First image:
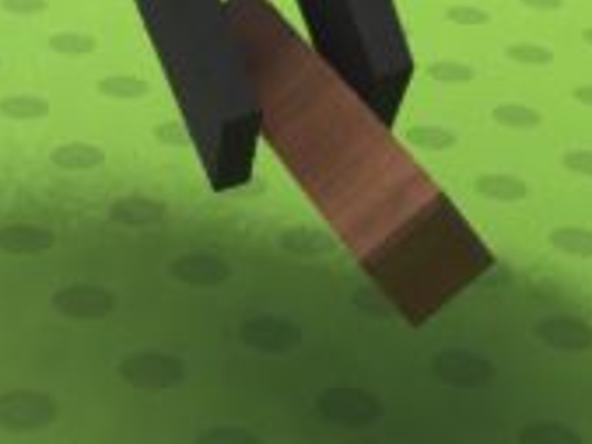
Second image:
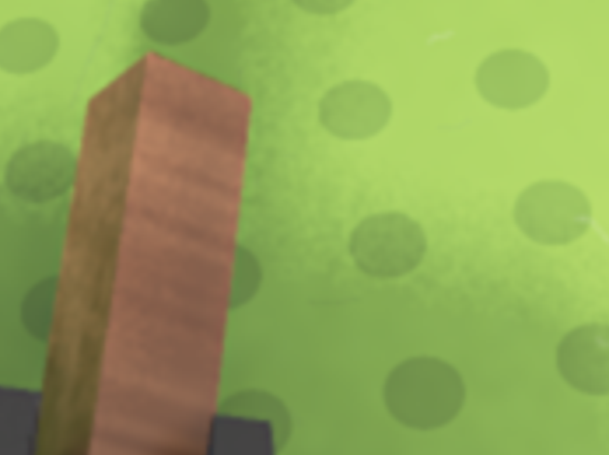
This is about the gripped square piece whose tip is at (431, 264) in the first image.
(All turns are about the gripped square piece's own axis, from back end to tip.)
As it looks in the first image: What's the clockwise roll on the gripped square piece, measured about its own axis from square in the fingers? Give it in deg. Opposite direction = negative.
-27.5
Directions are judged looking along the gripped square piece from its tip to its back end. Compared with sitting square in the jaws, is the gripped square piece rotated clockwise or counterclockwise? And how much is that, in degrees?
counterclockwise, 27.5°
